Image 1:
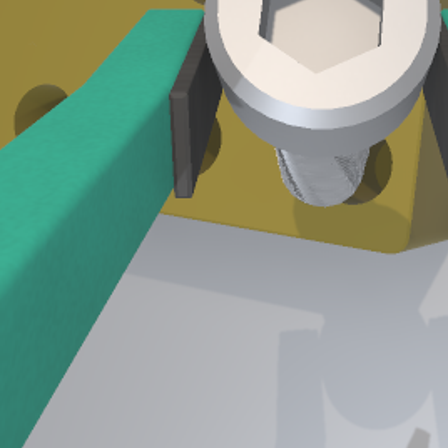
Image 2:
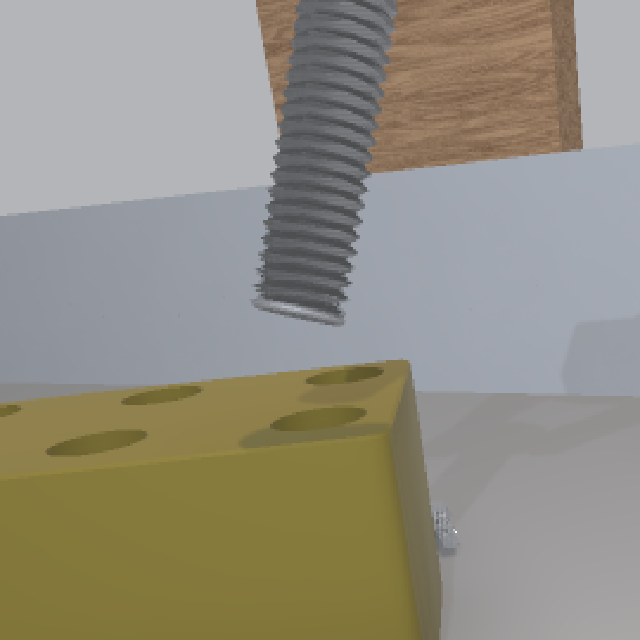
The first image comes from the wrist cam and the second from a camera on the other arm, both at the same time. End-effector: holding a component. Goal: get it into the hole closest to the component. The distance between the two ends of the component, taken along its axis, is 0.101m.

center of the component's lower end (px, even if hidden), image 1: (322, 165)
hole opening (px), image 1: (352, 162)
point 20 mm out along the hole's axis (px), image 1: (327, 160)
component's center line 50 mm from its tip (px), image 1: (322, 110)
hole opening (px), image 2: (318, 418)
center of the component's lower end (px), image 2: (298, 316)
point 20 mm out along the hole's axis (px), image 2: (302, 326)
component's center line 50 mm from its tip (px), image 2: (338, 67)
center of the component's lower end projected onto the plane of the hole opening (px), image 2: (317, 420)
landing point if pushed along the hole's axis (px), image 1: (351, 167)

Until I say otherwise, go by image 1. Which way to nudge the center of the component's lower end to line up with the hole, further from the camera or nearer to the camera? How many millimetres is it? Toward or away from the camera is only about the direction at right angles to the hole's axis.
nearer, 0.3 mm

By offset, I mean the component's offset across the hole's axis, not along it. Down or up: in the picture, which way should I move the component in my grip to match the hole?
up

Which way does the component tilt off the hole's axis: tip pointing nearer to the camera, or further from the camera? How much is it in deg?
further, 18.6 degrees

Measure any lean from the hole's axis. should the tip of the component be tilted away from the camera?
no

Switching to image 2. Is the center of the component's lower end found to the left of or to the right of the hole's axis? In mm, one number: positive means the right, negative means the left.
-0.4

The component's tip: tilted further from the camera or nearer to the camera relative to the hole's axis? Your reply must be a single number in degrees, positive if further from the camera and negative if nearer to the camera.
-9.8
